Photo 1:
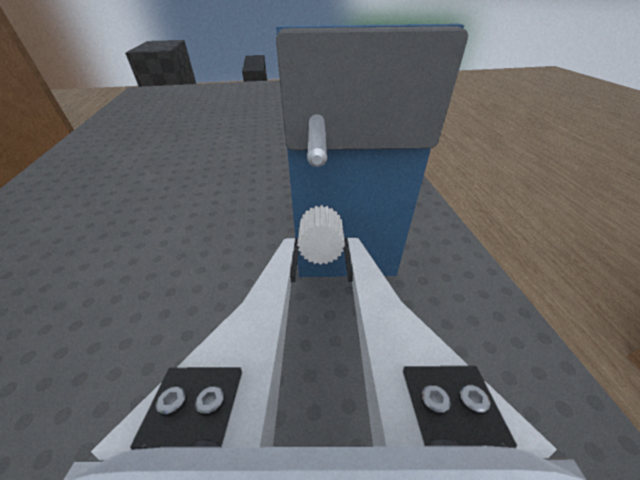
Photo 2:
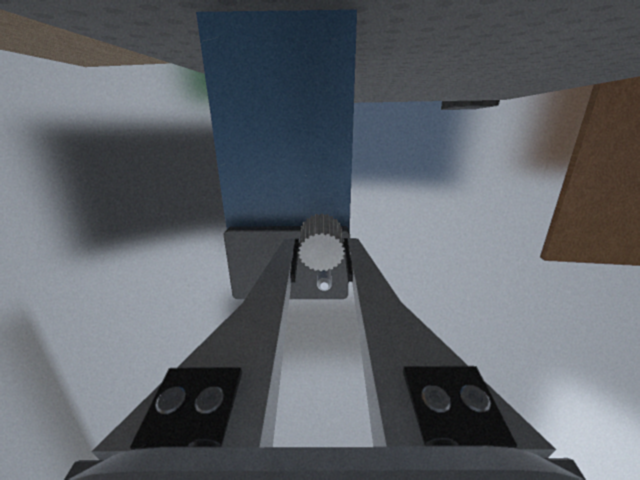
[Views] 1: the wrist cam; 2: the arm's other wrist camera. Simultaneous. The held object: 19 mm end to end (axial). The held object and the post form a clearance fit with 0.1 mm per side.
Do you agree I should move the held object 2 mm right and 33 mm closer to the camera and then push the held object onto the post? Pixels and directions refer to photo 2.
No. That move goes the wrong way. Tilt the held object's tail end 10° closer to the camera, pivoting on its leading end. Shift the held object 2 mm right and 33 mm farther from the camera. Then guide it straight on.
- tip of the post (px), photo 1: [317, 159]
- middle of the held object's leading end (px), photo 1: [321, 224]
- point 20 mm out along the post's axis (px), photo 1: [317, 185]
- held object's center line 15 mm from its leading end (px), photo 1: [321, 241]
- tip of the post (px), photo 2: [324, 286]
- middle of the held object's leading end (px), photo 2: [321, 231]
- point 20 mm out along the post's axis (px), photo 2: [324, 307]
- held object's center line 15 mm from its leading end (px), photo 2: [321, 248]
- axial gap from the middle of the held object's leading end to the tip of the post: 3 mm
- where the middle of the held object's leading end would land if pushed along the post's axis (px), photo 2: [321, 229]
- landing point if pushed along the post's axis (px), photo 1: [320, 221]
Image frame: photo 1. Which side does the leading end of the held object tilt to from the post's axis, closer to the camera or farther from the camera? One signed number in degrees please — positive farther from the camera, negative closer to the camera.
+10
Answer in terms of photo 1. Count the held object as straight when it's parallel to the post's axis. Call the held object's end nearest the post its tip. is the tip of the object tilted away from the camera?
yes
